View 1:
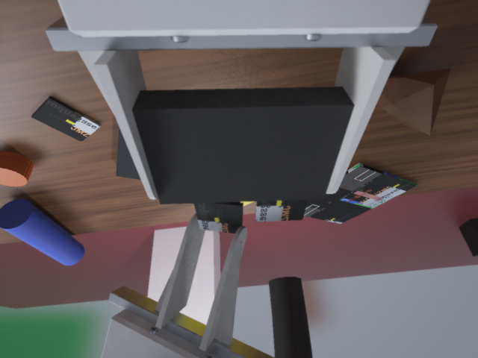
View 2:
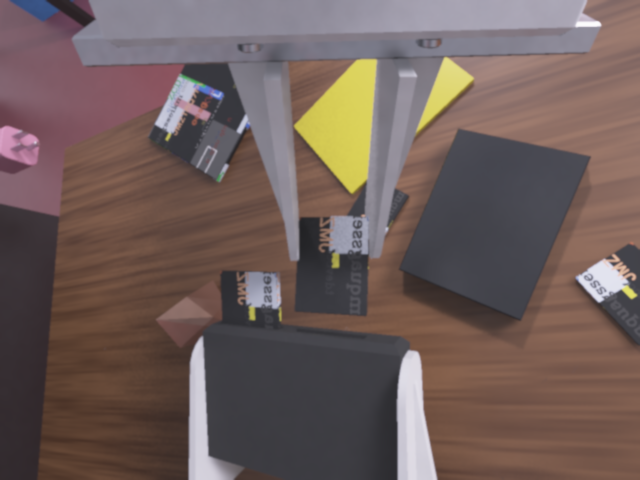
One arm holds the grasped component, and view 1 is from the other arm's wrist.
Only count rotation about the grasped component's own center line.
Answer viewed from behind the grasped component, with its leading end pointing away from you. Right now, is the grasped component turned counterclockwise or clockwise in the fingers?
clockwise

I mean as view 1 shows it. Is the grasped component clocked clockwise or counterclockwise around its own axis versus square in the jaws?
counterclockwise

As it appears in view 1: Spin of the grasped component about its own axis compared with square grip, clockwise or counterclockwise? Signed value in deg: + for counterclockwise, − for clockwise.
+16
